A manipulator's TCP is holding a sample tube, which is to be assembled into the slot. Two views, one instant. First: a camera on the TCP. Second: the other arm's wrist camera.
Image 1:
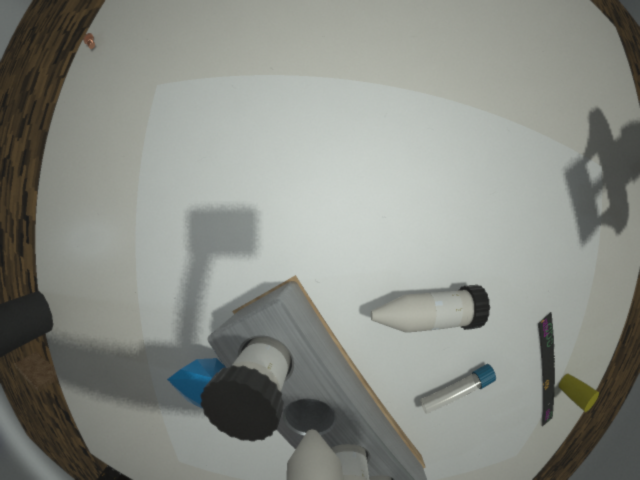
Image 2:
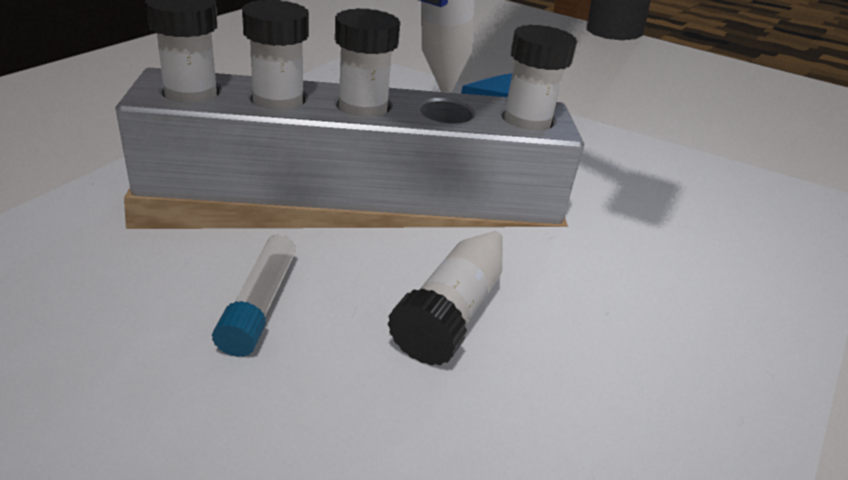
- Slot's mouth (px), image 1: (309, 418)
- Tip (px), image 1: (312, 433)
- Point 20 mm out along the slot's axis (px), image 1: (306, 443)
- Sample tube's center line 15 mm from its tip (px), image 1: (313, 454)
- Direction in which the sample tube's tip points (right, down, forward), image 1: [-0.08, -0.10, 0.99]
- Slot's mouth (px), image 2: (446, 110)
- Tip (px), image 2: (446, 90)
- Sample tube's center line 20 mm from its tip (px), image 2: (446, 52)
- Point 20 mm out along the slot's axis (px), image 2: (451, 73)
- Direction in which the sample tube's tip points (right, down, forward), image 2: [0.01, 0.77, 0.64]
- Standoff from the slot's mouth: 11.7 mm
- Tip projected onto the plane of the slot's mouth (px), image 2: (443, 111)
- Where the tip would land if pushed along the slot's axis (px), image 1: (313, 419)
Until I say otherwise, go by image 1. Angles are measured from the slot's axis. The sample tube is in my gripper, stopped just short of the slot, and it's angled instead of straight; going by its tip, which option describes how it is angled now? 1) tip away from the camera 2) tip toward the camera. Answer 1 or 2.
2
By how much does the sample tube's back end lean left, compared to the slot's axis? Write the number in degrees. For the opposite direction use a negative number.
-6.7
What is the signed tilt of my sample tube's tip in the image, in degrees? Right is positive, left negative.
-6.7°
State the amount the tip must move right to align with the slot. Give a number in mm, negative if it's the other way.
-2.3
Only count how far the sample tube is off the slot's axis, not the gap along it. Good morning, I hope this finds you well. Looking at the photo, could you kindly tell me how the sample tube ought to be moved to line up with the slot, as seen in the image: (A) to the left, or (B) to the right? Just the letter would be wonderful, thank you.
A
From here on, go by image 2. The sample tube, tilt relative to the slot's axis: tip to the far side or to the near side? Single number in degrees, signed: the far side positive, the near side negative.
4.2
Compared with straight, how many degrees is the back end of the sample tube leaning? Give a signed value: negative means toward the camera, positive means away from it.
-4.2°
